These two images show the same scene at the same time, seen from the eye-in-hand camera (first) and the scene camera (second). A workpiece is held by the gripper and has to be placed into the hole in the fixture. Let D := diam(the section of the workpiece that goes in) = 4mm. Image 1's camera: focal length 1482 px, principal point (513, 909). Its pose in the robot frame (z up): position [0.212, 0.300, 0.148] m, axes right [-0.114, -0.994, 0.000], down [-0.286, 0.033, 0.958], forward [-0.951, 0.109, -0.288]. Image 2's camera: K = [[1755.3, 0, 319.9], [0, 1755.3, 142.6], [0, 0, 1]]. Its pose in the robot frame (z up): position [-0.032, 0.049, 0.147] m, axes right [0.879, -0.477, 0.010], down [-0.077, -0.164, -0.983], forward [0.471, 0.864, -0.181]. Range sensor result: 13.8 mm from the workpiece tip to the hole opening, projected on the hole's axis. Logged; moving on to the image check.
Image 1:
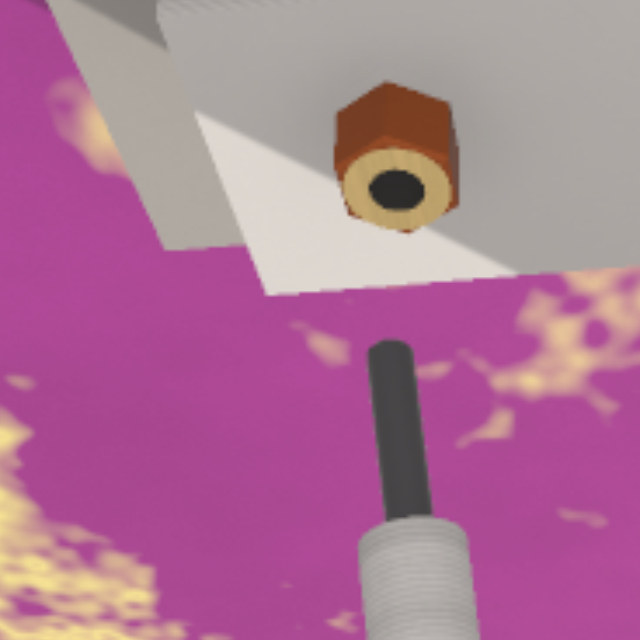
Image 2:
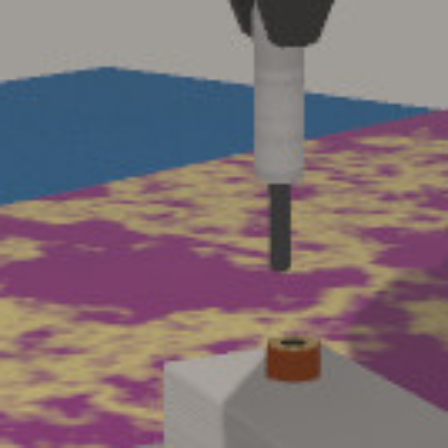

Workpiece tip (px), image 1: (389, 348)
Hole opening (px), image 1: (397, 190)
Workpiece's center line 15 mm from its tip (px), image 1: (408, 510)
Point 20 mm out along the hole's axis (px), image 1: (391, 393)
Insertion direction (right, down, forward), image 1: [0.00, -0.96, 0.29]
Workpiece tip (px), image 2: (279, 269)
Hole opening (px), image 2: (293, 342)
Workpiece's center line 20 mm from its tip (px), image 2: (279, 165)
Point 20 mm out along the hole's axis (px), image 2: (294, 235)
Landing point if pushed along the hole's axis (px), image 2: (279, 343)
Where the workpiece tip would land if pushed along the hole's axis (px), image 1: (393, 213)
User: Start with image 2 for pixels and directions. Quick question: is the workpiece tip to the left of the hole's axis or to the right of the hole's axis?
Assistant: Left
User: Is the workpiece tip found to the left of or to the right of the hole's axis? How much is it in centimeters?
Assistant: 0.26 cm left
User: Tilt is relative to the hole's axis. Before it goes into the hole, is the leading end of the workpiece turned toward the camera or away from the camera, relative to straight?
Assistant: away
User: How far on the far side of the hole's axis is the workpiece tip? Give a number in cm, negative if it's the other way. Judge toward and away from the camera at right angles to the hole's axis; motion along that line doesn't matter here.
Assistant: -0.04
